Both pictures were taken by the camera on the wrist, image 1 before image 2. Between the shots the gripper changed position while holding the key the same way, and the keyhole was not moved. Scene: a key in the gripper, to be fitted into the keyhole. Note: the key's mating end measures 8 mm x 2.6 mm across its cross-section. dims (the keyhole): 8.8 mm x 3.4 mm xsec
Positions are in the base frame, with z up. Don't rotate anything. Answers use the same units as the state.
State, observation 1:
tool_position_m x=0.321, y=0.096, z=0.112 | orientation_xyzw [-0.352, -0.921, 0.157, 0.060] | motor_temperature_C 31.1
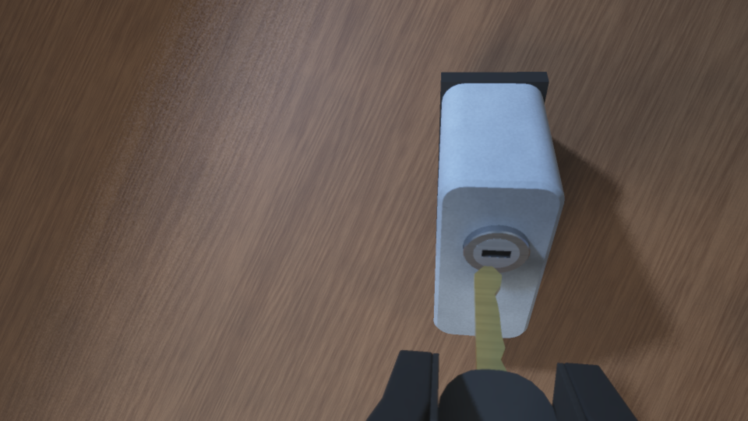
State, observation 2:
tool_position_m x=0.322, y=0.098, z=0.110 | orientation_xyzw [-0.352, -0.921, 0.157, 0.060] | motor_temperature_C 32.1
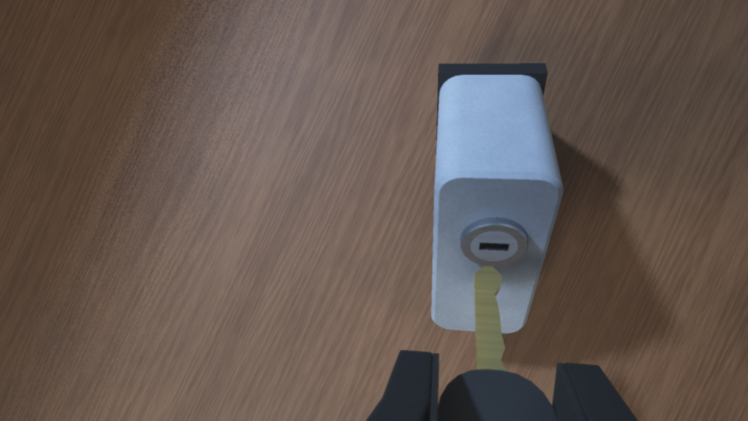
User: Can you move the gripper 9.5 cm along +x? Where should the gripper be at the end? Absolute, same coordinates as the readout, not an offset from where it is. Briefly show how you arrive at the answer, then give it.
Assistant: Now at x=0.322, y=0.098, z=0.110
Move by x=0.095, y=0.000, z=0.000
x: 0.322 + 0.095 = 0.417
y: 0.098 + 0.000 = 0.098
z: 0.110 + 0.000 = 0.110
Answer: x=0.417, y=0.098, z=0.110

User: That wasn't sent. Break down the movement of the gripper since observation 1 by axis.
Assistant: x=0.001, y=0.002, z=-0.002
